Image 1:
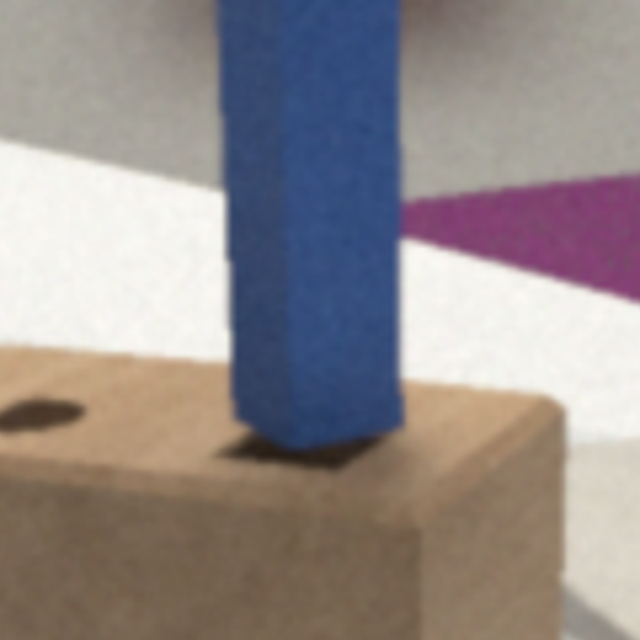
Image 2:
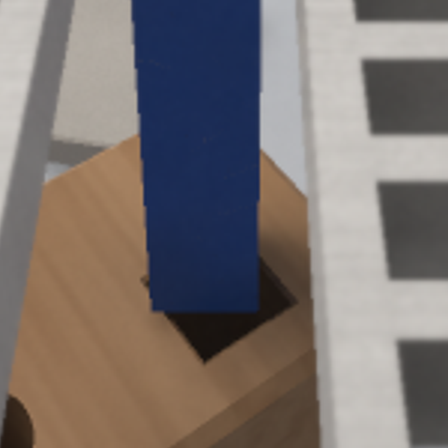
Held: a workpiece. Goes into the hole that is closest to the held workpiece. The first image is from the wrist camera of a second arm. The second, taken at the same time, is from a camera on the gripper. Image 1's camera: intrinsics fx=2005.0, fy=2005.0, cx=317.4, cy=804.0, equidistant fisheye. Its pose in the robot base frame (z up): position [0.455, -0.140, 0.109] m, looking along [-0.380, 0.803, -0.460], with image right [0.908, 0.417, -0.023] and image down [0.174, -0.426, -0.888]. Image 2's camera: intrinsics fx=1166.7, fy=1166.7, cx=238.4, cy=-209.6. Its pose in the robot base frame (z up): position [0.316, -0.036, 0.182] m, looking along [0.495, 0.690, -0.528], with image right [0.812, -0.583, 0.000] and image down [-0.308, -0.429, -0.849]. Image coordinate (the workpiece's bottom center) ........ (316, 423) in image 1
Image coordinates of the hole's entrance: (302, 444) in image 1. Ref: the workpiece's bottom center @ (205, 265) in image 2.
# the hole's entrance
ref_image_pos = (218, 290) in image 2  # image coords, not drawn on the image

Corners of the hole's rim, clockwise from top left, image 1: (214, 455), (272, 420), (387, 433), (335, 469)
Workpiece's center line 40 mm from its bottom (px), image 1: (307, 45)
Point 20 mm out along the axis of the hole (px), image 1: (297, 256)
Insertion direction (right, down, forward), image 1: [0.02, 0.89, 0.46]
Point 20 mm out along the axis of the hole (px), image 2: (216, 186)
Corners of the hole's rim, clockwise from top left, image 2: (145, 280), (230, 228), (292, 301), (204, 360)
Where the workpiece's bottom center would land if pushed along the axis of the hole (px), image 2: (205, 272)
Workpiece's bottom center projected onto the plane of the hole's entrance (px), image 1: (317, 436)

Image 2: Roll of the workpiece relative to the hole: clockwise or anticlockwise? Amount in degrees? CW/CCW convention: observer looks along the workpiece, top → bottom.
Clockwise, 36 degrees

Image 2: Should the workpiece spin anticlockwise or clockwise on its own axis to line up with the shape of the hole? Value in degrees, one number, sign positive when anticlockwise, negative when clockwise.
36

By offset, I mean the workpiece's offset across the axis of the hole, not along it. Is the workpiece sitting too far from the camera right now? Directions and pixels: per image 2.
Yes

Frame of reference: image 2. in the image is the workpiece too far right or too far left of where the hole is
too far left
